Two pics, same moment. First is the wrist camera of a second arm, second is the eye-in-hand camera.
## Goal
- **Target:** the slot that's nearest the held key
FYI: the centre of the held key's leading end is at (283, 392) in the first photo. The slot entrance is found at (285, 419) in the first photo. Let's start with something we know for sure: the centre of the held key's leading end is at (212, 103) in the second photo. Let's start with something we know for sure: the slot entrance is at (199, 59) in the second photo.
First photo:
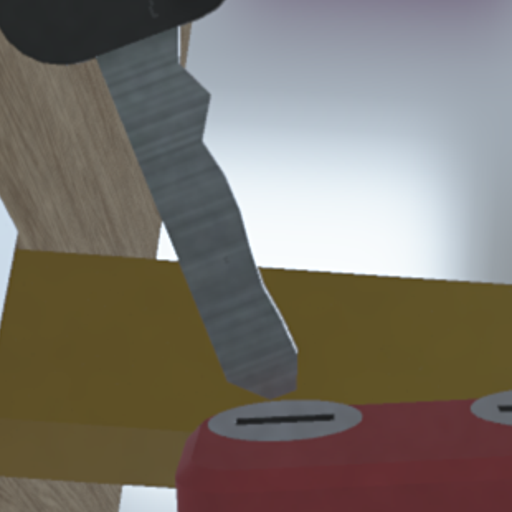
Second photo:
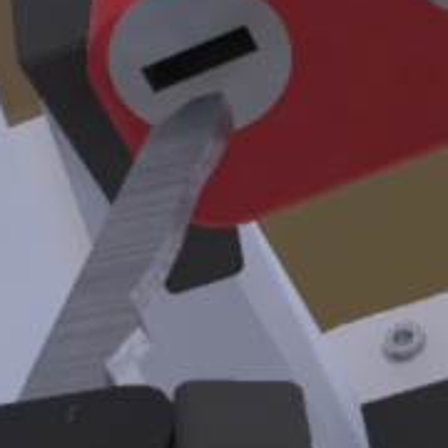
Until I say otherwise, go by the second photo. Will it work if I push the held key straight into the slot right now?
Not yet. Tilt the held key's tail end 17 degrees right and 8 degrees to the near side, pivoting on its tip. Shift the held key 1.0 mm left and 2.1 mm to the near side. Then push it straight in.
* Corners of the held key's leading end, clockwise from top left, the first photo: (270, 395), (296, 385), (296, 389), (270, 399)
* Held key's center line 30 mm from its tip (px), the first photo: (159, 83)
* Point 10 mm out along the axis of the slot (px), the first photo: (280, 315)
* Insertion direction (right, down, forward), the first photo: [0.03, 0.98, 0.19]
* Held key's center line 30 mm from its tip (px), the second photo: (87, 369)
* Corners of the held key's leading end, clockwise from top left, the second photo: (193, 98), (221, 91), (231, 108), (204, 115)
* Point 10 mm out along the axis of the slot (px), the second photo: (199, 125)
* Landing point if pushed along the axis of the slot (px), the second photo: (212, 82)
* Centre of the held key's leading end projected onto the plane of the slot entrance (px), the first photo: (284, 426)

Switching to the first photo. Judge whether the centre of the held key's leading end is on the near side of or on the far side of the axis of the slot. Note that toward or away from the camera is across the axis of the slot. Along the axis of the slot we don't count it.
Near side
